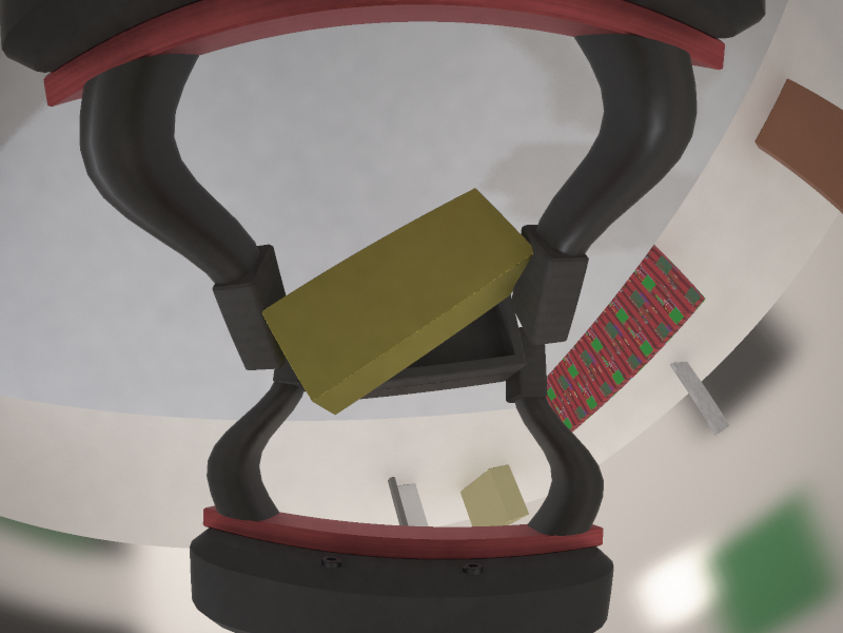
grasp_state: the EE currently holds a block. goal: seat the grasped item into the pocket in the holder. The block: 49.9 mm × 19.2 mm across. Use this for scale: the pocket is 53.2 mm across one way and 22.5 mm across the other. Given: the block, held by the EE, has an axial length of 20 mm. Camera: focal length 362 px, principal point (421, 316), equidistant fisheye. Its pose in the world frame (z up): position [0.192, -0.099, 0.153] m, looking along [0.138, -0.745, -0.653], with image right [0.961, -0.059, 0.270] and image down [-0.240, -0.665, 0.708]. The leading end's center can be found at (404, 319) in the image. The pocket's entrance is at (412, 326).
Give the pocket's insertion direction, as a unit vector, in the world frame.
[0.00, -0.93, -0.36]
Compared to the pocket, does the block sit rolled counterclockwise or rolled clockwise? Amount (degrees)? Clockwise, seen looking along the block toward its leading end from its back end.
Counterclockwise, 29°
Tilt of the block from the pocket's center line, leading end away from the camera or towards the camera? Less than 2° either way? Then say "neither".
neither
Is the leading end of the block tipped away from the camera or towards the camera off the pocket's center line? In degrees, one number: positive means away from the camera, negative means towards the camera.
0
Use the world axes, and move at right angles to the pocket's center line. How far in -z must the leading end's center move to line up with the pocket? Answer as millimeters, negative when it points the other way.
+2.3
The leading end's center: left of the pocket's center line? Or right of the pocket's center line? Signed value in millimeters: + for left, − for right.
+2.0
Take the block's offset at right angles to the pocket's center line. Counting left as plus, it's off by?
2.0 mm
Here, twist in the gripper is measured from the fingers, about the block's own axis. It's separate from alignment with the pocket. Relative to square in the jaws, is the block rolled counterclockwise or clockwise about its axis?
Counterclockwise
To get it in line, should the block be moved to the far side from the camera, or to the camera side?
To the far side from the camera, 3.2 mm.
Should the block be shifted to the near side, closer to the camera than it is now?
No
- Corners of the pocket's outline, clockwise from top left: (313, 299), (498, 280), (515, 354), (316, 377)
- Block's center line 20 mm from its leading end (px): (404, 279)
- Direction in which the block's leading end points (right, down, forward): [-0.04, 0.37, 0.93]
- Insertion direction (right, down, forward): [-0.04, 0.37, 0.93]
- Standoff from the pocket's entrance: 13.4 mm
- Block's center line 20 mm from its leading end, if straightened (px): (404, 279)
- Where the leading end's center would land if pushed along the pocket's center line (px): (404, 337)
